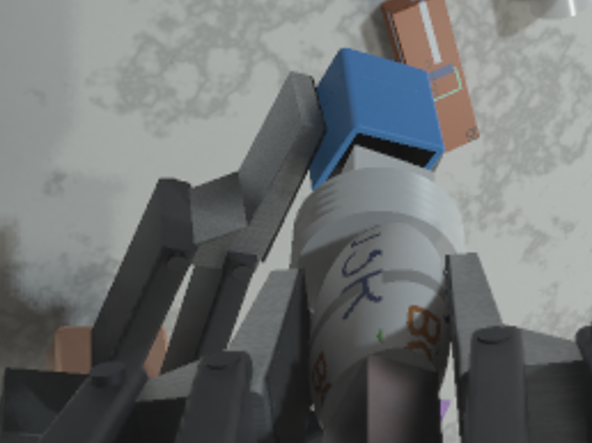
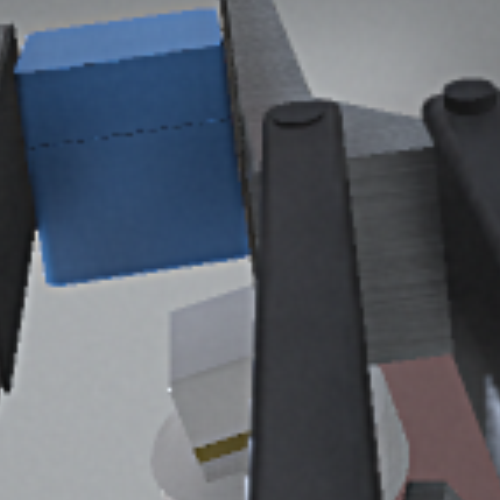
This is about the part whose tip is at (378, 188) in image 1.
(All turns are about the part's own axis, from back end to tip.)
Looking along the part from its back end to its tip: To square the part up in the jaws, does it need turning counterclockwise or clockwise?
counterclockwise
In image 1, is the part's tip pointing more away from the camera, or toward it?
away
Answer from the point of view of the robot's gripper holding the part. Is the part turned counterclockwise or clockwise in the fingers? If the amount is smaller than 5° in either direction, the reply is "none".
clockwise
